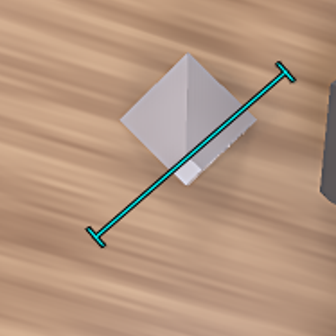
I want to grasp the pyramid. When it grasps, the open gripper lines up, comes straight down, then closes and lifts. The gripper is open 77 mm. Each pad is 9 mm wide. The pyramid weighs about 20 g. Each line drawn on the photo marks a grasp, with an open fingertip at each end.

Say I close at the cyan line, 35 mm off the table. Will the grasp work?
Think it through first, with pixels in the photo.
Open fingertips: (95, 237) and (285, 72)
Way in: clear.
The fingers overlap it by 15 mm from their tips.
Width at the pads: 14 mm
Once gripped, the pads press on it about 15° from head-on.
Weight: about 20 g
Center of mass: (187, 133), 2 mm horizontally from the middle of where it's gripped
The pads can hold that.
Answer: Yes.
